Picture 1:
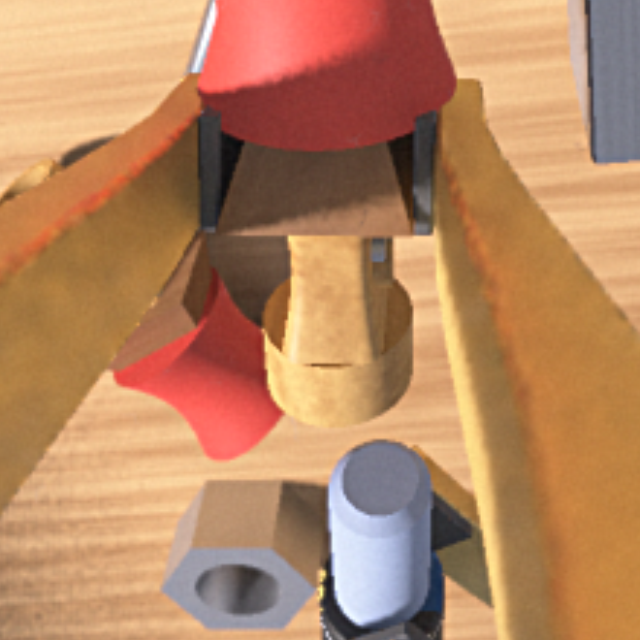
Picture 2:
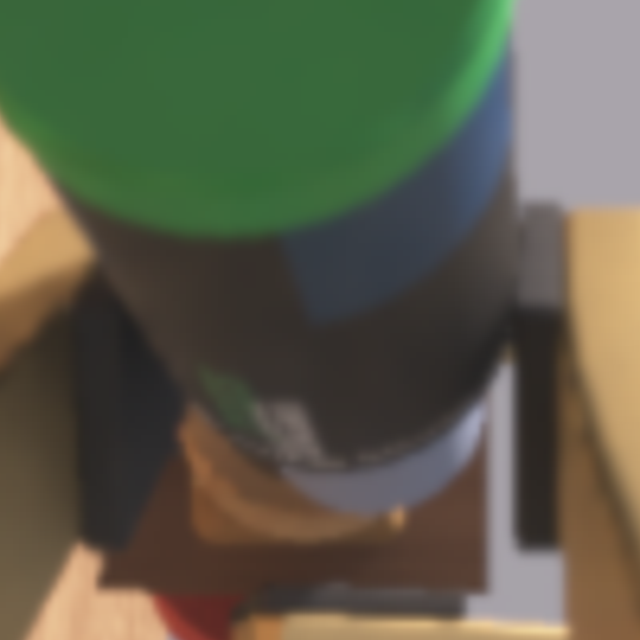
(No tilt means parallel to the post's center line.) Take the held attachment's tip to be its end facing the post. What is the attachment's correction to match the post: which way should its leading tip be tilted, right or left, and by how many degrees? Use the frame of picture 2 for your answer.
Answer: Left, 8 degrees
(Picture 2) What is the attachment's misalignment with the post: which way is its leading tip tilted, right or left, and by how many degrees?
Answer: Right, 8 degrees
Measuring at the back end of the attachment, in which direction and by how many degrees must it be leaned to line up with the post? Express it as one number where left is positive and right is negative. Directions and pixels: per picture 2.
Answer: -8°
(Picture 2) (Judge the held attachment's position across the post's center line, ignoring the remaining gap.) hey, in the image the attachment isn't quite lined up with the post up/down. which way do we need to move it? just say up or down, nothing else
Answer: down
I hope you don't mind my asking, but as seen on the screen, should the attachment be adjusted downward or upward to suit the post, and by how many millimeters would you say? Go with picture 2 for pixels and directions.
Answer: Downward, 5.9 mm
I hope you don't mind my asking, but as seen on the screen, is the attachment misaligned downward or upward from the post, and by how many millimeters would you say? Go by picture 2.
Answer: Upward, 5.9 mm
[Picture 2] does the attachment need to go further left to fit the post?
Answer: no
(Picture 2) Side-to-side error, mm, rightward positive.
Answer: -6.1 mm
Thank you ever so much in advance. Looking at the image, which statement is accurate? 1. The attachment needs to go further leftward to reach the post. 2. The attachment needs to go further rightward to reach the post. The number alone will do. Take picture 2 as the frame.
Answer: 2
